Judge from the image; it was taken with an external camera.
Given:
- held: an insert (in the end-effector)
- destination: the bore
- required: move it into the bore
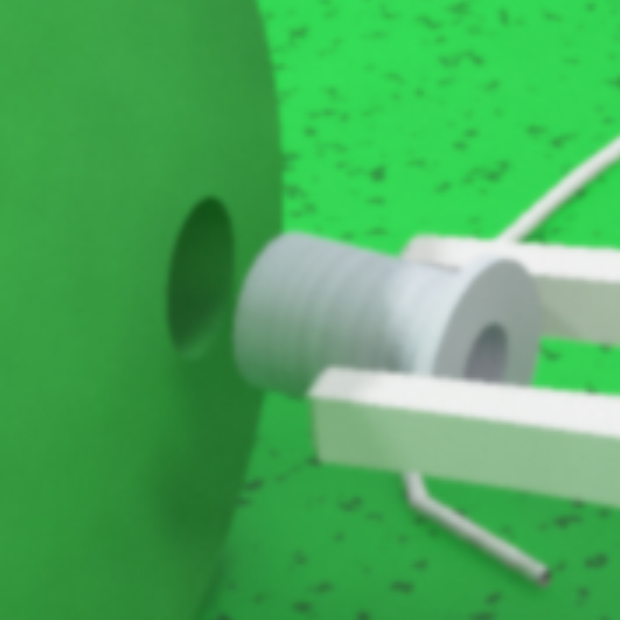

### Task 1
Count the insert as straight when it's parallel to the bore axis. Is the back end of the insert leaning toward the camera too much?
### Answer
Yes

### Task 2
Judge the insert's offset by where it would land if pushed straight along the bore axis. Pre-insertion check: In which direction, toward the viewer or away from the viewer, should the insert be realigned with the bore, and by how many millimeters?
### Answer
Away from the viewer, 3.7 mm

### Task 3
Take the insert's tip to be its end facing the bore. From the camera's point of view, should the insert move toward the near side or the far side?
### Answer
Toward the far side.

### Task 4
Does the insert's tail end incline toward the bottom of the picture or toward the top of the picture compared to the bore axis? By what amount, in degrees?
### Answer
7° down
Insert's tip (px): (279, 310)
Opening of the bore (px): (201, 277)
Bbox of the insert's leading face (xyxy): [233, 232, 324, 387]
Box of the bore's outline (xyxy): [166, 196, 234, 358]
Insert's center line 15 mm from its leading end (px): (395, 341)
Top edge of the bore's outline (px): (213, 196)
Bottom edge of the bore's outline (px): (189, 359)
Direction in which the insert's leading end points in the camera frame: [-0.88, -0.17, 0.44]
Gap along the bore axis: 11.4 mm
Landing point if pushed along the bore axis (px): (185, 297)
